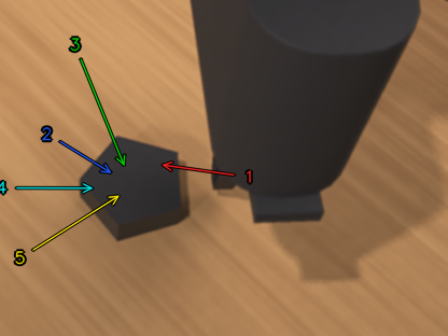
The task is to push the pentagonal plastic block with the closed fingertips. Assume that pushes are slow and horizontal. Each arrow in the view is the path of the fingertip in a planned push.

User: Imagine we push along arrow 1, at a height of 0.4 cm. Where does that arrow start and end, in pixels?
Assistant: From [234, 174] to [163, 165]

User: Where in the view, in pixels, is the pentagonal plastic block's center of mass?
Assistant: [133, 187]

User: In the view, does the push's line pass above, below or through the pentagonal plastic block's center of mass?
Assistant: Above it

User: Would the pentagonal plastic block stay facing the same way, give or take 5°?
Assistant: No
